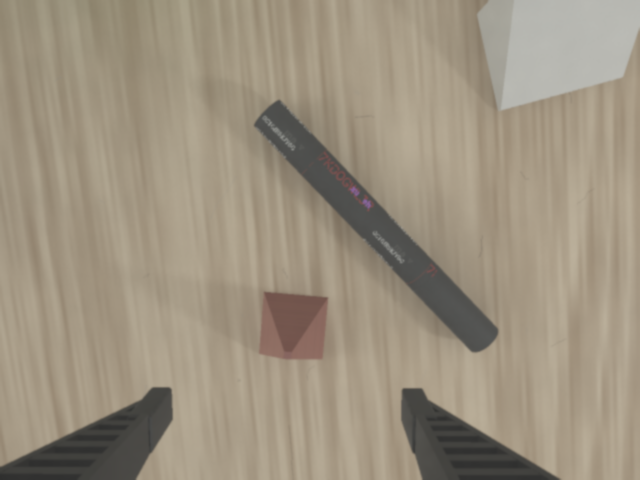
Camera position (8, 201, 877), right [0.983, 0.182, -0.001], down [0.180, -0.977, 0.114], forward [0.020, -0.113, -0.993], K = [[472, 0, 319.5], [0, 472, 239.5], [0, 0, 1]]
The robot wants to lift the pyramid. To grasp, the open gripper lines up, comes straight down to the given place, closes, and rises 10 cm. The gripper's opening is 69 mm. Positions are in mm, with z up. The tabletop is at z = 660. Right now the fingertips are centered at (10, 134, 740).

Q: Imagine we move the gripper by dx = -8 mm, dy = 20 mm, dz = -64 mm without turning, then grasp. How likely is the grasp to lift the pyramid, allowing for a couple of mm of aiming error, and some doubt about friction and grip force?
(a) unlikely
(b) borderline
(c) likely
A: a

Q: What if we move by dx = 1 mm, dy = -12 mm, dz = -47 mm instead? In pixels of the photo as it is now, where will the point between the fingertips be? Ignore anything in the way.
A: (293, 378)

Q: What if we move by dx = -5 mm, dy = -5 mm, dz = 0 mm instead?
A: (267, 418)
